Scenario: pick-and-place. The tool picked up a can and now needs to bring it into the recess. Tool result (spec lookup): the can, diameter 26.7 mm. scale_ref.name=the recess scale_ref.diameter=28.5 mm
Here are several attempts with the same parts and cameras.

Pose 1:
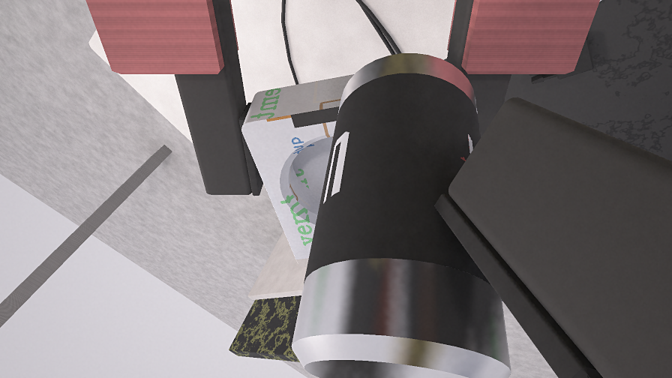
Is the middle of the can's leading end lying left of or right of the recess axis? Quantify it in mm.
Right, 17 mm
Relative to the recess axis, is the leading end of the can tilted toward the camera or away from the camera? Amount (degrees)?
Toward, 12.8°
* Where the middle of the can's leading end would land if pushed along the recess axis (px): (402, 94)
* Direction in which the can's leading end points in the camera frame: [0.13, -0.80, 0.59]

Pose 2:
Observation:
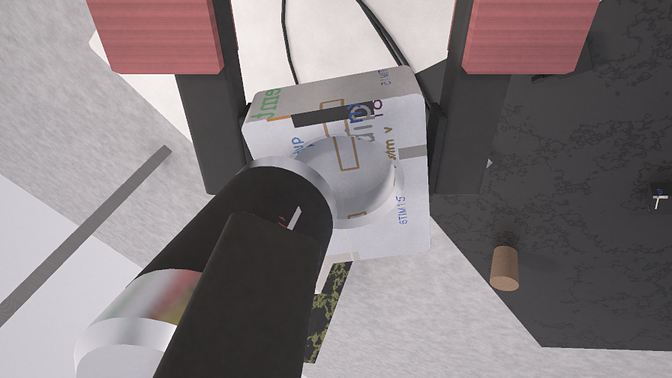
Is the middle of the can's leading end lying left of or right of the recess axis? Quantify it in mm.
Left, 14 mm
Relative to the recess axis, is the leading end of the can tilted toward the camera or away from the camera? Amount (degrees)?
Away, 11.4°
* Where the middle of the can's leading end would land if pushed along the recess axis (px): (288, 186)
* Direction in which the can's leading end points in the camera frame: [0.16, -0.45, 0.88]

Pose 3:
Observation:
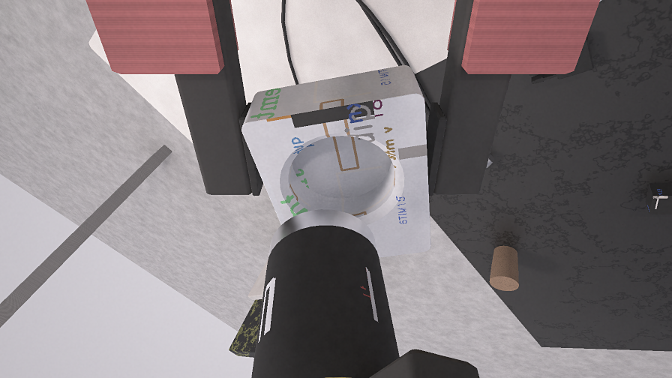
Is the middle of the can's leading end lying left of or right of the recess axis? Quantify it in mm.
Left, 5 mm
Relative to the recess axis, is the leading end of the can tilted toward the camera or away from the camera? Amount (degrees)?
Away, 5.4°
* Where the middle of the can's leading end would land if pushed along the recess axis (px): (324, 215)
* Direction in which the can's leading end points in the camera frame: [-0.07, -0.56, 0.82]

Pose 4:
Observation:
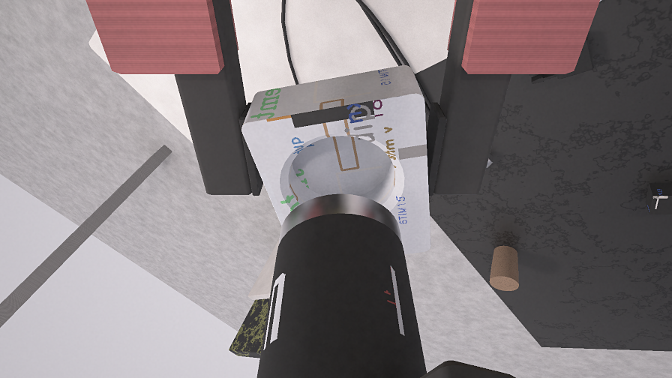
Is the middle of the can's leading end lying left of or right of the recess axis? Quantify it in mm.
Left, 1 mm
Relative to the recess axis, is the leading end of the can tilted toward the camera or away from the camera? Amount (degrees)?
Away, 0.1°
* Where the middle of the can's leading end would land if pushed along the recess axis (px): (339, 187)
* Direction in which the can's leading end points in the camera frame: [-0.02, -0.64, 0.77]

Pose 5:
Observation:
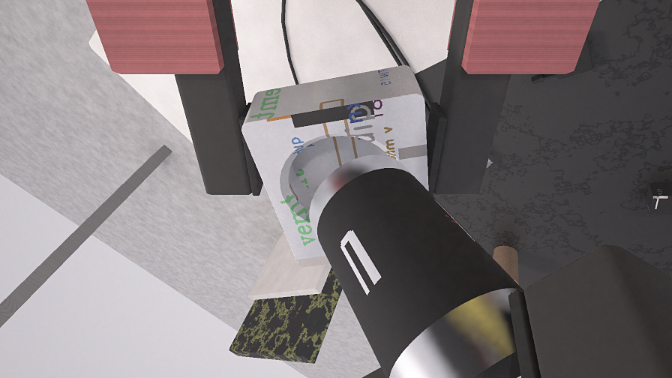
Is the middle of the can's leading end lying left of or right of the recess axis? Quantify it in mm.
Right, 4 mm
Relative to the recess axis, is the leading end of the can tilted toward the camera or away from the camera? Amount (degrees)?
Away, 0.8°
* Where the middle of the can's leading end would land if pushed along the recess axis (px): (357, 182)
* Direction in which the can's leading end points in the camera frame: [-0.39, -0.56, 0.73]

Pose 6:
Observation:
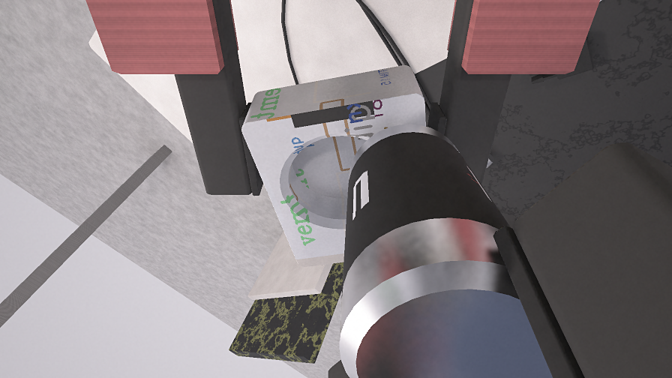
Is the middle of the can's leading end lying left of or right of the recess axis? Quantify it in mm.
Right, 16 mm
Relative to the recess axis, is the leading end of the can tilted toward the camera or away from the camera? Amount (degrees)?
Away, 13.5°
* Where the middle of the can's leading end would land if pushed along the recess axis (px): (402, 164)
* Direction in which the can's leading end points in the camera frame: [0.04, -0.44, 0.90]

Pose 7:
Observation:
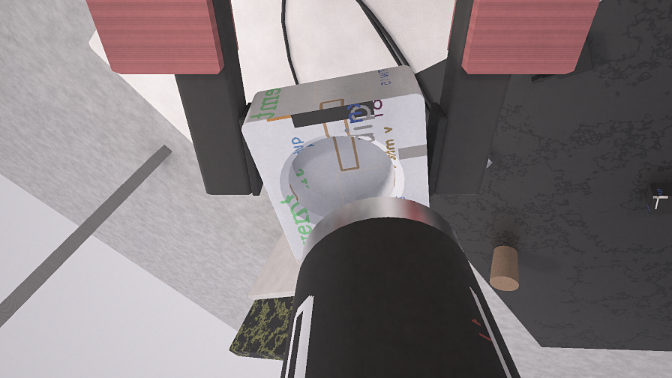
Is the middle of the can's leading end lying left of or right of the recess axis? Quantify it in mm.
Right, 7 mm
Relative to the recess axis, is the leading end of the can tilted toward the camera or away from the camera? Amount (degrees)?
Away, 11.6°
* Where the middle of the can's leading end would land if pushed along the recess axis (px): (367, 151)
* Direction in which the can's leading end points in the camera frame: [0.01, -0.47, 0.88]

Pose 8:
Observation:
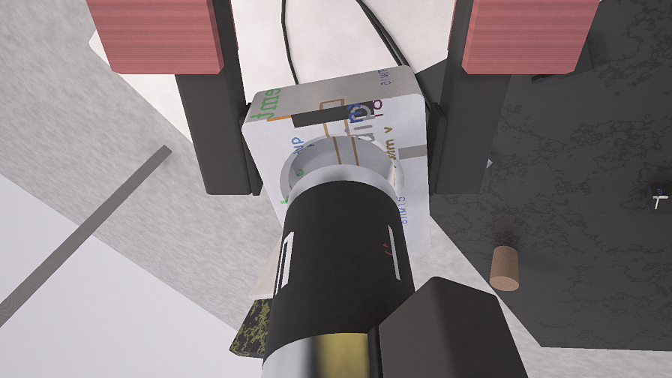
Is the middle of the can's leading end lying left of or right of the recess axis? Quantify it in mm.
0 mm
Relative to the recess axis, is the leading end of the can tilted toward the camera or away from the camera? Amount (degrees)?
0.0°
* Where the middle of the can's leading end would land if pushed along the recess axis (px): (342, 186)
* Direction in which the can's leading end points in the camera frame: [-0.01, -0.64, 0.77]
